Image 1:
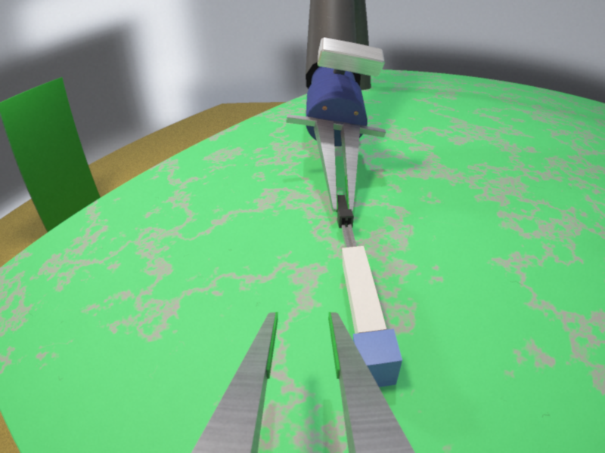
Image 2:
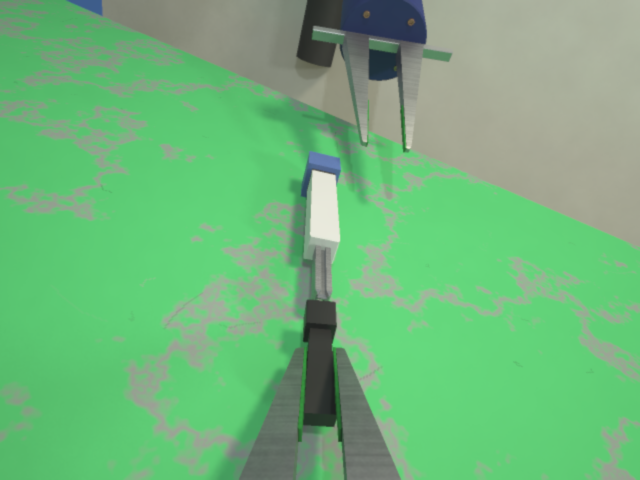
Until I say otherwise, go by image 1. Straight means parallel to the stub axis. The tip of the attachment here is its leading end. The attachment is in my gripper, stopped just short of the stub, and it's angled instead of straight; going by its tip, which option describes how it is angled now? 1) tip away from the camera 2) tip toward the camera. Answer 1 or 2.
2
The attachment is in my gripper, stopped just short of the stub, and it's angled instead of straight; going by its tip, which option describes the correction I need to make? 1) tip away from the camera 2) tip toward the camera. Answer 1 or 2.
1
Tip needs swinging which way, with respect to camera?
Away from the camera.
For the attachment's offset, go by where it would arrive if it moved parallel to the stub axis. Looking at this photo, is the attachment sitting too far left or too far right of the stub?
It's sitting too far right.
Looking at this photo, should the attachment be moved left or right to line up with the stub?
It should be moved left.
